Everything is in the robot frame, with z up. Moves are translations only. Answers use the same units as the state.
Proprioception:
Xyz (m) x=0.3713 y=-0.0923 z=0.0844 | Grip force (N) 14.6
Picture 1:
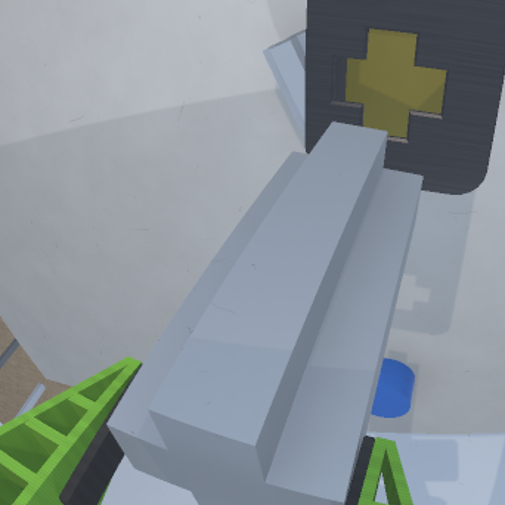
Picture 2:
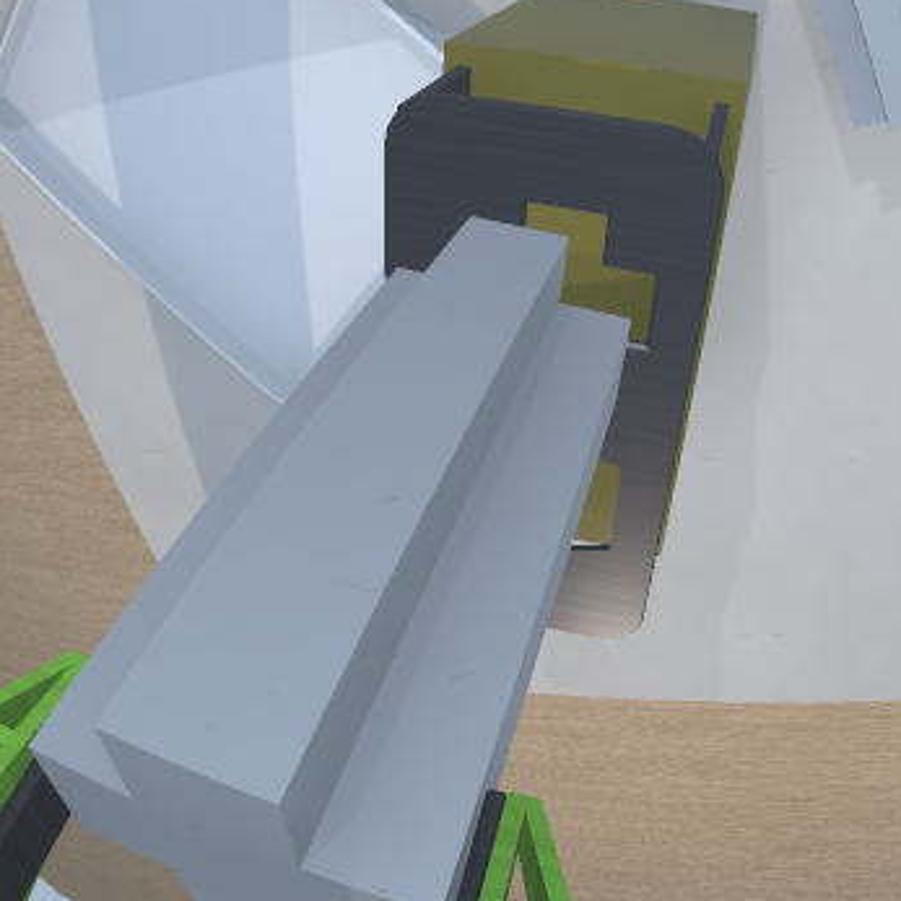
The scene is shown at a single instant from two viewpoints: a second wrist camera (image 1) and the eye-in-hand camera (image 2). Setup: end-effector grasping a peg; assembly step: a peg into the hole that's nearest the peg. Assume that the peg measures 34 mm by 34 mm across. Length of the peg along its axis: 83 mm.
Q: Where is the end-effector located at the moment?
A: x=0.3713 y=-0.0923 z=0.0844

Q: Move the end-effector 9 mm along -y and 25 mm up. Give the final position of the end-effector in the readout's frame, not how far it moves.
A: x=0.3713 y=-0.1013 z=0.1094

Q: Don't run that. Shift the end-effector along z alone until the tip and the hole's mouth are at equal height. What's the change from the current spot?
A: x=0.0000 y=0.0000 z=-0.0385
